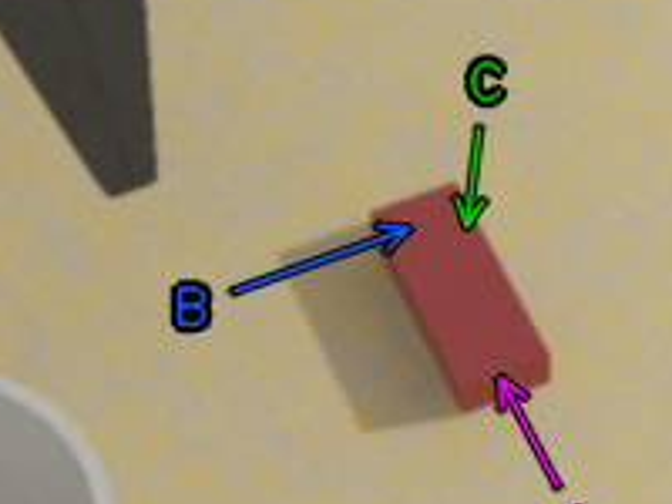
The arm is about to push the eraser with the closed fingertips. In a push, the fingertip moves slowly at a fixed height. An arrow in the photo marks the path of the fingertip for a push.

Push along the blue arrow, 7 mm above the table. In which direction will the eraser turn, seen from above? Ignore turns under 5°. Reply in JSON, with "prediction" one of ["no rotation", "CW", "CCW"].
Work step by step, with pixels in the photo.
The push goes from (233, 291) to (407, 229).
In the photo, it goes mostly right.
The center of mass is at (459, 295).
The push's line passes above the center of mass.
Pushing right, above the center of mass, turns it clockwise.
Answer: {"prediction": "CW"}
